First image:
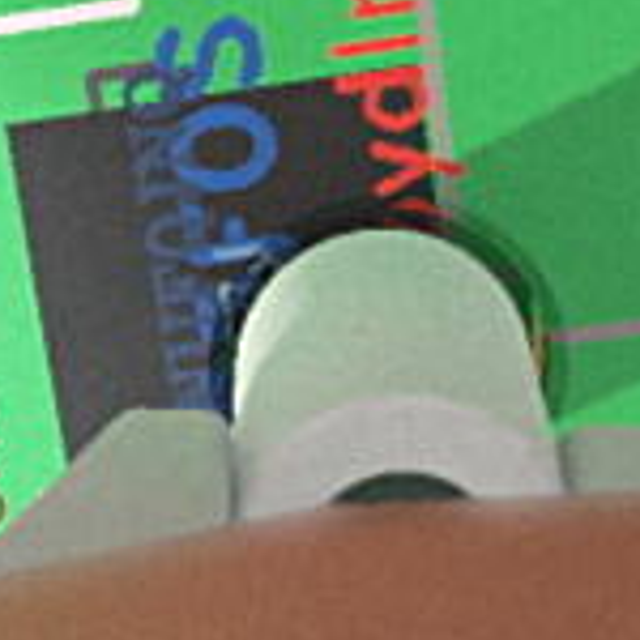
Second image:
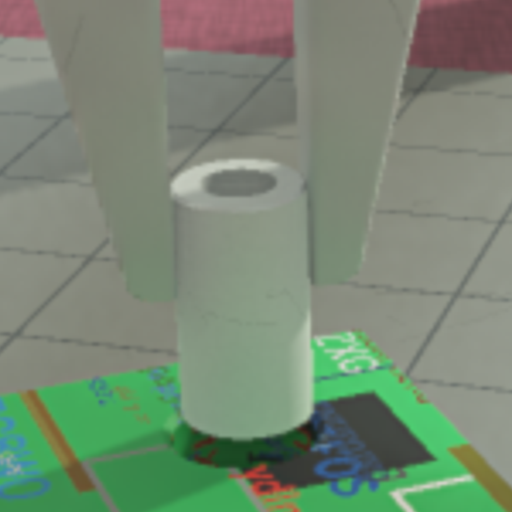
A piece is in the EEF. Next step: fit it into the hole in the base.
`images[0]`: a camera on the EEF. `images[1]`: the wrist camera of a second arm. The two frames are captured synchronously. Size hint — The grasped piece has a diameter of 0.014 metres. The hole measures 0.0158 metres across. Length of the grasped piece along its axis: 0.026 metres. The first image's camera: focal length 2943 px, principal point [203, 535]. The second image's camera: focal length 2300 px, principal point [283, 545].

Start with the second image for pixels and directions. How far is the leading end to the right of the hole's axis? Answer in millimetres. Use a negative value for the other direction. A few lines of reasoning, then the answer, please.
Leading end at [247, 408], hole at [243, 429]
Gap along the axis ≈ 2.9 mm
Pushed straight in, it lands at [248, 432]
Its miss has a component of 4.5 px right
Scale that way ≈ 9.34 px/mm
Offset = 4.5 / 9.34 = 0.5 mm
So: 0.5
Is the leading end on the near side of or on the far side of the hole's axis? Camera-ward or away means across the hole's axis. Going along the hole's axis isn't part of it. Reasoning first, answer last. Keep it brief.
The second image: leading end at [247, 408], hole at [243, 429]
The first image: leading end at [383, 371], hole at [388, 369]
Let g be the gap along the axis, d the offset away from the second image's camera, and s the offset to the right in the second image
s ≈ 0.5 mm
In the second image it looks 2.3 mm out along the axis: 0.89 g + 0.46 d = 2.3
In the first image it looks 0.1 mm out along the axis: 0.3 g + 0.91 d - 0.28 s = 0.1
Solving: g = 3.0 mm, d = -0.7 mm
So: near side
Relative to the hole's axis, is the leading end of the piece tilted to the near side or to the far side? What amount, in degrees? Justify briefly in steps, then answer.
If it were straight, the piece would be seen about 63° from end-on
It's seen about 63° from end-on
Its tail end leans 63 - 63 = 0°
So: 0°
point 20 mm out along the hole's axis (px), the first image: [404, 510]
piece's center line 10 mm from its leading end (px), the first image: [389, 439]
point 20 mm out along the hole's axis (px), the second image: [235, 258]
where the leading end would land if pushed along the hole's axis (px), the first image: [381, 353]
